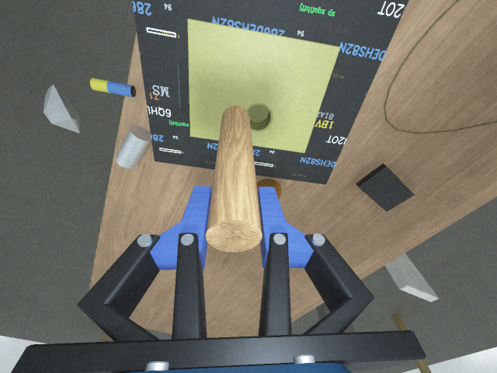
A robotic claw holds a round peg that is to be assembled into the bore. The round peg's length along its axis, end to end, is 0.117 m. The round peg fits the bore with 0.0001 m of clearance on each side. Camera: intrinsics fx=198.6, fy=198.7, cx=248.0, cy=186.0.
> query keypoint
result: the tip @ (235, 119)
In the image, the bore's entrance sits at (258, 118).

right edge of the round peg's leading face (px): (249, 120)
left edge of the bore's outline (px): (245, 117)
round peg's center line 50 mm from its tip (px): (235, 151)
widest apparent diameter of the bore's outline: 26 px
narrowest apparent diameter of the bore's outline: 25 px
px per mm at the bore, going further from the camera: 1.1
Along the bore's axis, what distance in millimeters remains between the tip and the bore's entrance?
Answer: Unclear at this size: probably 13 to 34 mm. A closer look would settle it.
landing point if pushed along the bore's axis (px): (237, 114)
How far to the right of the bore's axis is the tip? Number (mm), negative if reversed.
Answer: -20
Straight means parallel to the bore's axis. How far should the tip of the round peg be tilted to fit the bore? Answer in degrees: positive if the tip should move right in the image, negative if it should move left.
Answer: +4°
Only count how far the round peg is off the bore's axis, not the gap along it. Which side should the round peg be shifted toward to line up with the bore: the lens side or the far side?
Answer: the far side
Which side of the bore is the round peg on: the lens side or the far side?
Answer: the lens side
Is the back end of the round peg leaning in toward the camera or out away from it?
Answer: away
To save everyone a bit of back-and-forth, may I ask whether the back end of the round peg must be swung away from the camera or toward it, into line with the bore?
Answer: Toward
